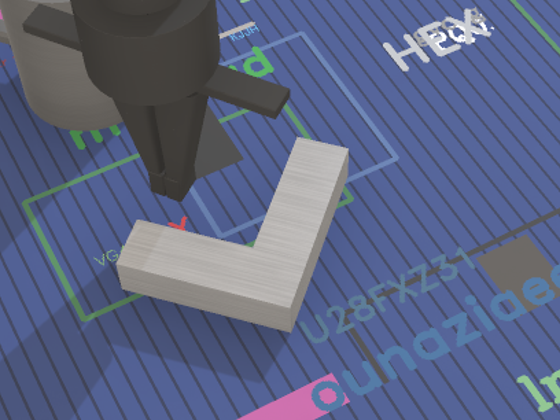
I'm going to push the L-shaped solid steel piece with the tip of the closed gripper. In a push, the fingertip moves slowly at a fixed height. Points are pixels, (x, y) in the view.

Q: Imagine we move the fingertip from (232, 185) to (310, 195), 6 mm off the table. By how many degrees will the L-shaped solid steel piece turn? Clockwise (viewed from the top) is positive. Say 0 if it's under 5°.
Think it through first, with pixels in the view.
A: In the view, it goes mostly right.
The center of mass is at (254, 245). Projected to the push's height, it's at (255, 251).
The push's line passes above the center of mass.
Pushing right, above the center of mass, turns it clockwise.
Answer: 20
